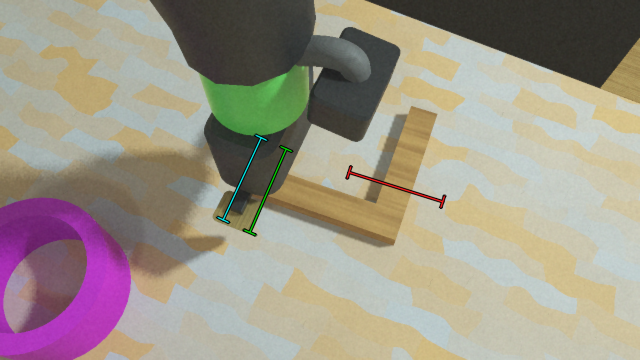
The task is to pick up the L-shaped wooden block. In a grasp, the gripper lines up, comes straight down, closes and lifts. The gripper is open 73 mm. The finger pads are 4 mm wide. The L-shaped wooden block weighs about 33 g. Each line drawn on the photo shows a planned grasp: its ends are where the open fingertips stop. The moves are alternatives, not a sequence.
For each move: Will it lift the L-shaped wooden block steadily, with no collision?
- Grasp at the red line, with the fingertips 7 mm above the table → Yes.
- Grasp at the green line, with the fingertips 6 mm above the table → Yes.
